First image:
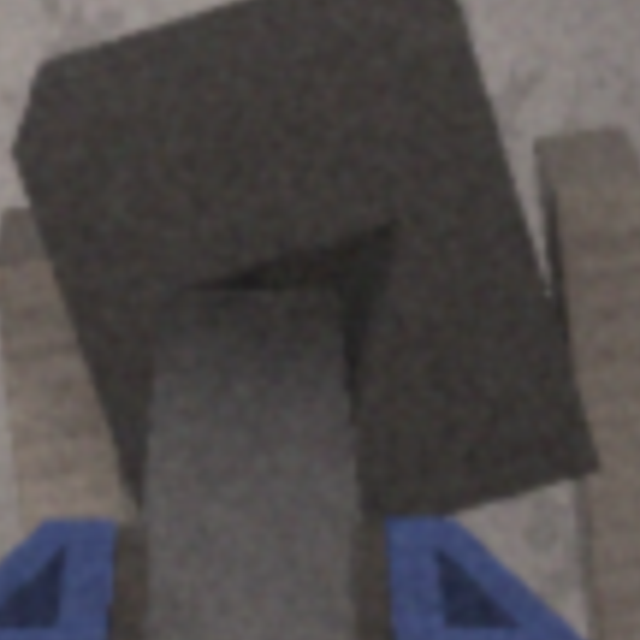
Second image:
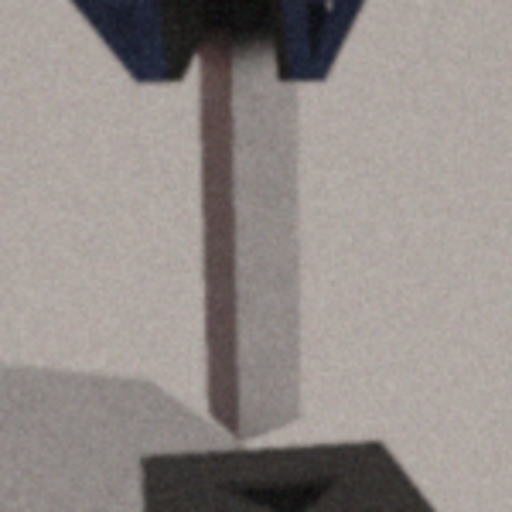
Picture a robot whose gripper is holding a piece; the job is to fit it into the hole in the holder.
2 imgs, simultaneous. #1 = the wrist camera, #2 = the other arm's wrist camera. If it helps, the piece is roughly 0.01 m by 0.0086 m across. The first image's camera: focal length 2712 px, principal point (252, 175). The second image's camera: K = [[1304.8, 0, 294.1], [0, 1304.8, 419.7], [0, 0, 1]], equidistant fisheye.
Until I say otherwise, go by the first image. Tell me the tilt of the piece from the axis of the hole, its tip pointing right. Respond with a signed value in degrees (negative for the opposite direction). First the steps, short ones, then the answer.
Tip at (251, 335)
30 mm back along its center line: (250, 542)
If it were straight, that would be at (250, 542)
The difference has a component of 0.0 px right
At about 21.18 px/mm, that's 0.0 / 21.18 = 0.0 mm
Its rear end leans asin(0.0 / 30) = 0° that way
So: 0
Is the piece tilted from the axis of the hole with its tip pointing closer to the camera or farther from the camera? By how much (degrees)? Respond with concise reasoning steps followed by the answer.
If it were straight, the piece would be seen about 19° from end-on
It's seen about 19° from end-on
Its rear end leans 19 - 19 = 0°
So: 0°
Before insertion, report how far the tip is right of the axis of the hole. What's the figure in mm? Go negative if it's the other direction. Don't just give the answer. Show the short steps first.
Tip at (251, 335), hole at (311, 313)
Gap along the axis ≈ 6.8 mm
Pushed straight in, it lands at (251, 299)
Its miss has a component of 59.7 px left
Scale that way ≈ 16.58 px/mm
Offset = 59.7 / 16.58 = 3.6 mm
So: -3.6
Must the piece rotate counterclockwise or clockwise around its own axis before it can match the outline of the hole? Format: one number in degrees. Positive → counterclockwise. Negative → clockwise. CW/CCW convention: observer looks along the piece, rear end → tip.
18
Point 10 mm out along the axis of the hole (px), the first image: (315, 369)
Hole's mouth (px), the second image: (284, 492)
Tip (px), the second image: (249, 426)
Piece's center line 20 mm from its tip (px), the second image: (245, 234)
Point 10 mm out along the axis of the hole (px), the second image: (282, 400)
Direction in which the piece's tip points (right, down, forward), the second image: [0.01, 0.96, 0.30]
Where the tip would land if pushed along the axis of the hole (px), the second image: (251, 488)
